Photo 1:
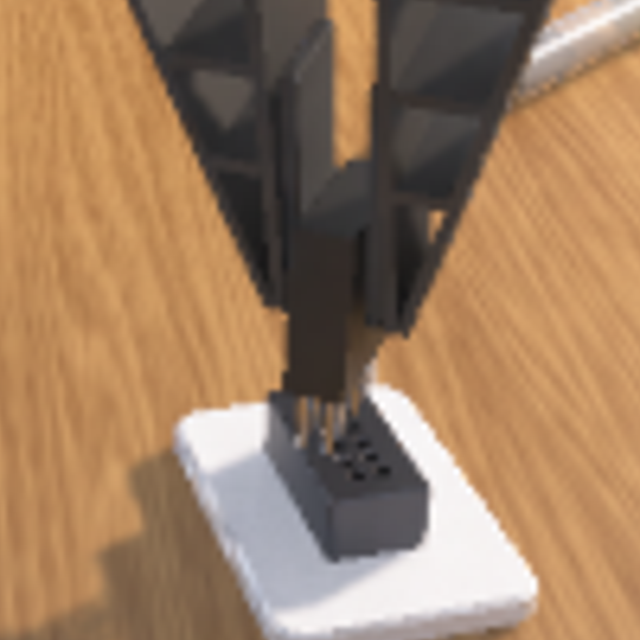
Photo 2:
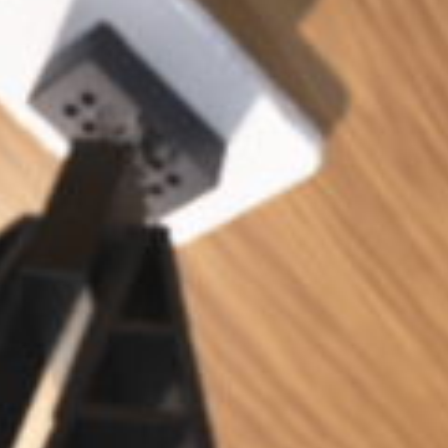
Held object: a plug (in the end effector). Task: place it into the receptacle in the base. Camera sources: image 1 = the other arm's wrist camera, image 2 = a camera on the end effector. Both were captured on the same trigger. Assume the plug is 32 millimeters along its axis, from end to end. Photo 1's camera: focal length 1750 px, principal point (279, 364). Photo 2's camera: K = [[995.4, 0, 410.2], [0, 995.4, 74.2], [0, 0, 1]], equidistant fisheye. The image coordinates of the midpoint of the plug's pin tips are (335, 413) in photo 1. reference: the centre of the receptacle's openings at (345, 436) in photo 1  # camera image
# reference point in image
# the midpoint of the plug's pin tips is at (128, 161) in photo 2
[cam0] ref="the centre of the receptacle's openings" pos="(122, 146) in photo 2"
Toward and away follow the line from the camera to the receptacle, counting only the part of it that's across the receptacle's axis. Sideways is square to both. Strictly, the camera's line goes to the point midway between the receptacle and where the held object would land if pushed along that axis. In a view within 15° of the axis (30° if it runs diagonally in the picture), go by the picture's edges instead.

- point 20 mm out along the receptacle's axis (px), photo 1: (354, 304)
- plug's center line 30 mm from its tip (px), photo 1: (352, 208)
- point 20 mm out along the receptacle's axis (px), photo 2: (89, 246)
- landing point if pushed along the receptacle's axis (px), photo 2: (133, 146)
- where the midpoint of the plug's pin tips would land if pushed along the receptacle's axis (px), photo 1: (334, 434)
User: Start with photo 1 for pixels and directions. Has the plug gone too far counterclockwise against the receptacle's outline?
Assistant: No
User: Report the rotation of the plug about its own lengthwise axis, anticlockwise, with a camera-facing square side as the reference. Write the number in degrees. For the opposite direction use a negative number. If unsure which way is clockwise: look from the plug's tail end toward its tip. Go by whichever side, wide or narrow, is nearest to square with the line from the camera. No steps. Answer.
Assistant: -16
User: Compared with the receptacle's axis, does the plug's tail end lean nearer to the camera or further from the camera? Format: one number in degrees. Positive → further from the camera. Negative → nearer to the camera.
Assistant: 0
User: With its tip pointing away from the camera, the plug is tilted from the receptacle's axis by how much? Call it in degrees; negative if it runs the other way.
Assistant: 0
